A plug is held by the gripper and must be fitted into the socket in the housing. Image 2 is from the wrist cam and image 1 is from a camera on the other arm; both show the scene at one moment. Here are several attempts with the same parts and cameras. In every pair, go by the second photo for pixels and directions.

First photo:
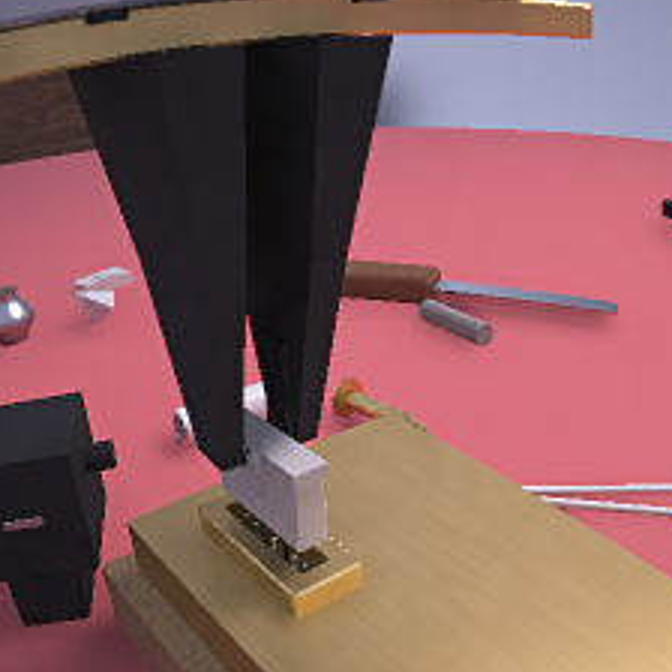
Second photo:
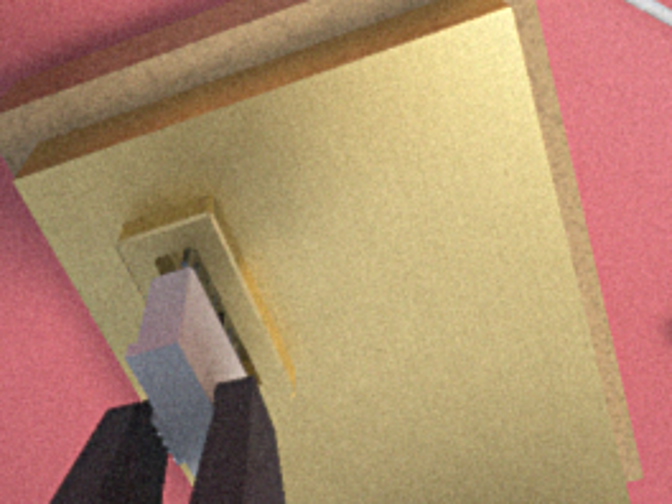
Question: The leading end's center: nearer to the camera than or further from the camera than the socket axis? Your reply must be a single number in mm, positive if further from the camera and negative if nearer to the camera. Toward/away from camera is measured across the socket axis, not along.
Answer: 0.0
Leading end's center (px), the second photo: (208, 344)

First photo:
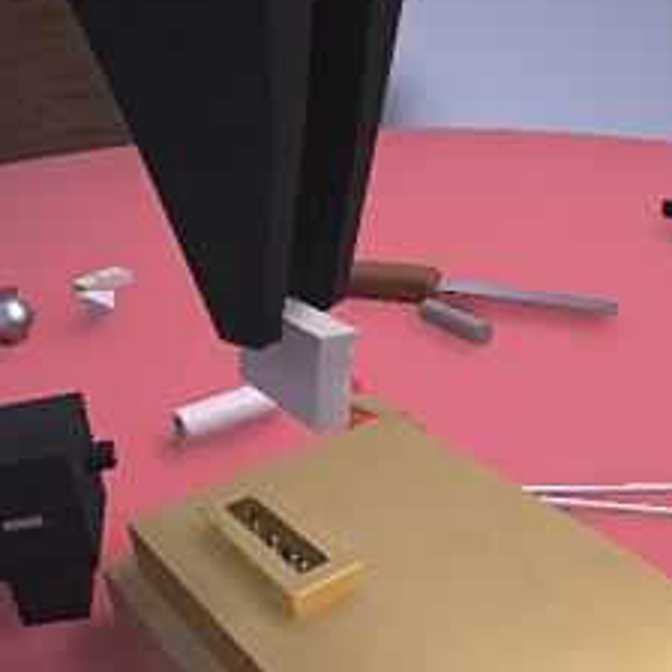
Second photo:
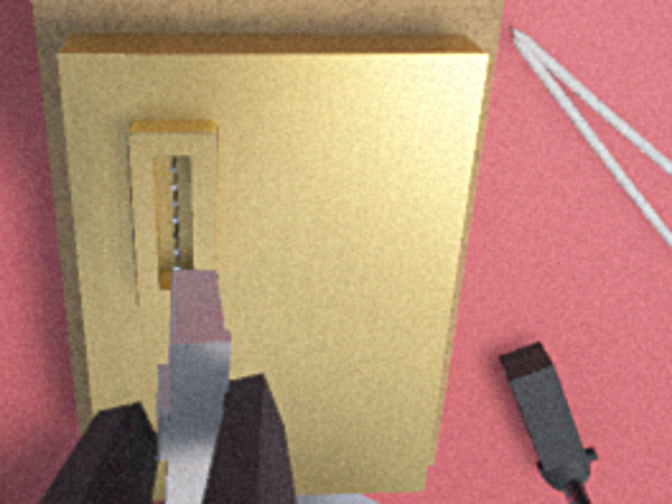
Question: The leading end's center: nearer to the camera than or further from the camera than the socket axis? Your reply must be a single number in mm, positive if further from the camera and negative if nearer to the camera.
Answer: 2.7
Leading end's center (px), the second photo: (190, 347)

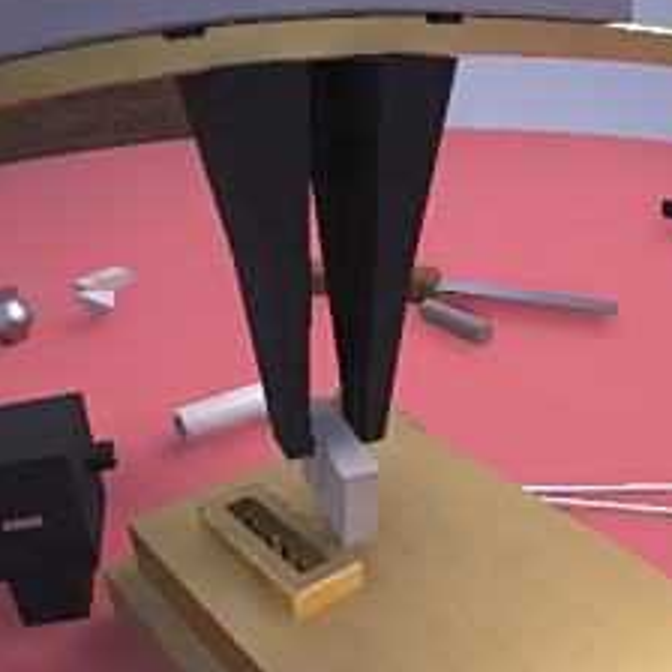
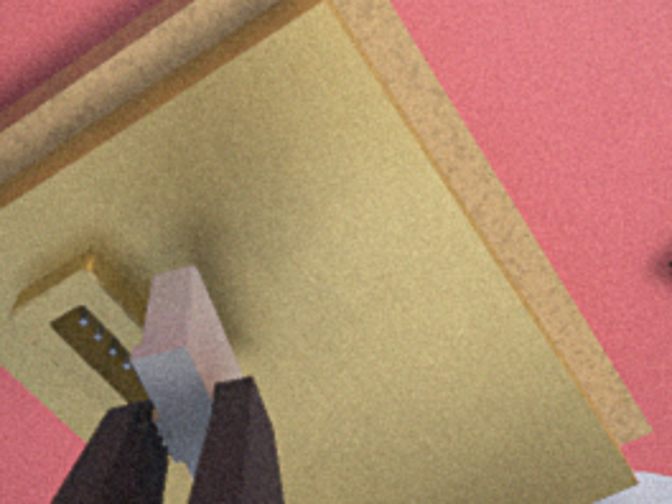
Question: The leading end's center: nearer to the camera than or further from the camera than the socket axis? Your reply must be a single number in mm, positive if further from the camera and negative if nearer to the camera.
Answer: -8.0
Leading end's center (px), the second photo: (205, 340)

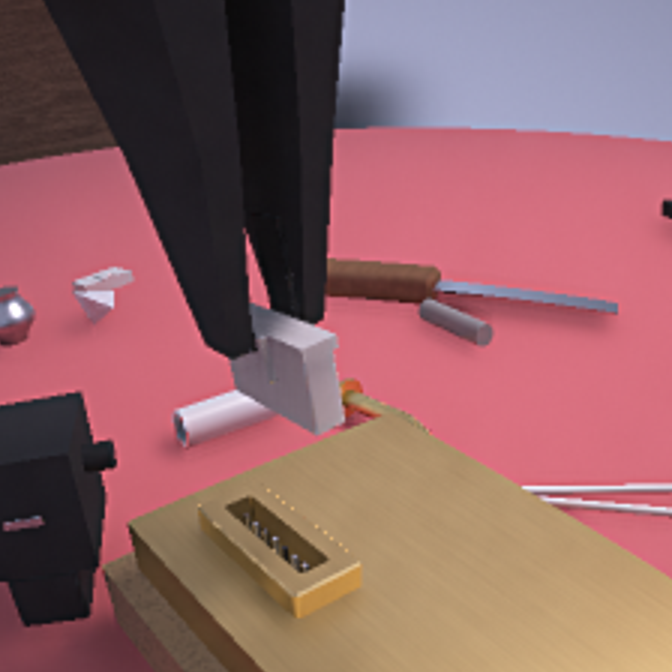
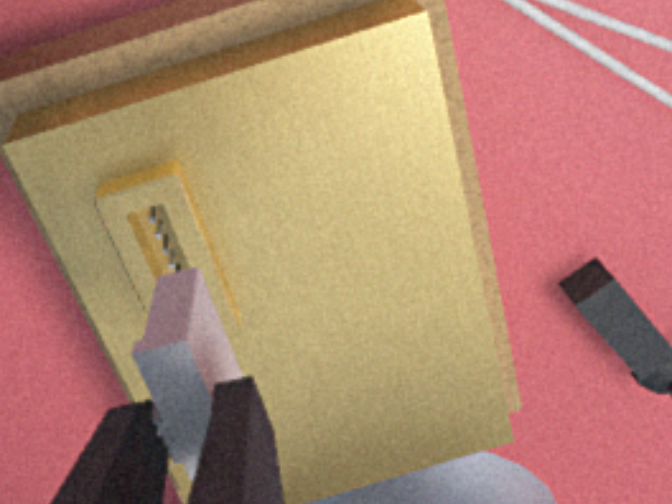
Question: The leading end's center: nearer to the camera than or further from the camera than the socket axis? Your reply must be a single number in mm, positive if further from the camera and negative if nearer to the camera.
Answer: -3.7
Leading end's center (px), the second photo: (208, 345)

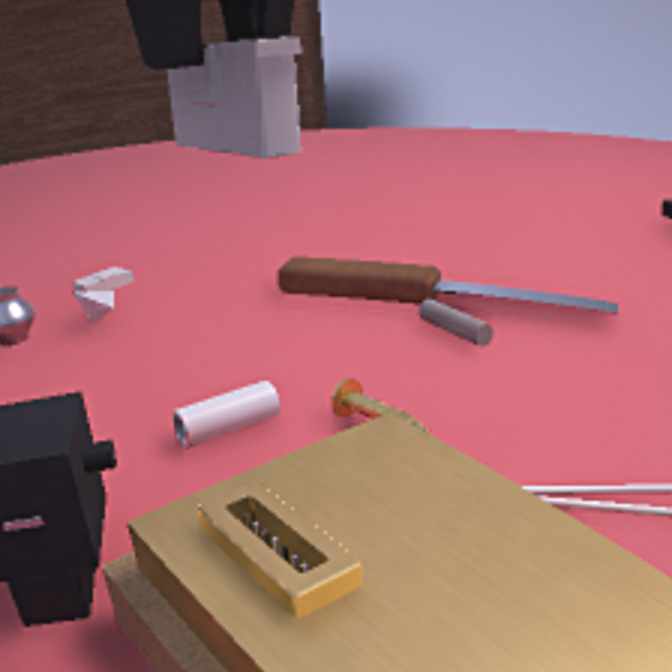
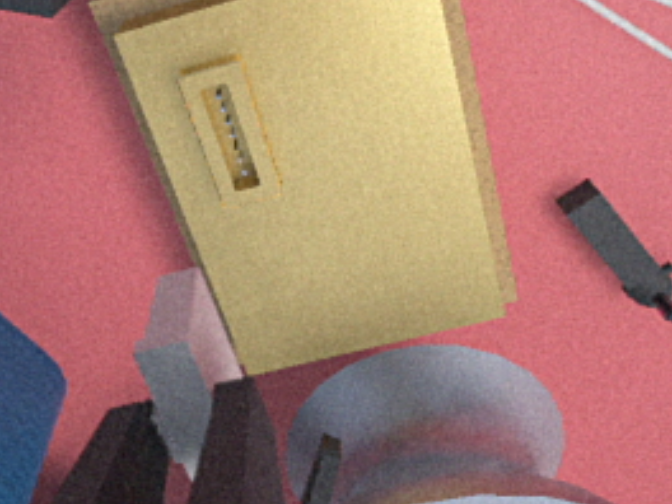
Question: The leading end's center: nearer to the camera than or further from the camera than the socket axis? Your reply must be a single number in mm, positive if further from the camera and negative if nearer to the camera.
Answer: 0.0
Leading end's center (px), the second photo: (208, 345)
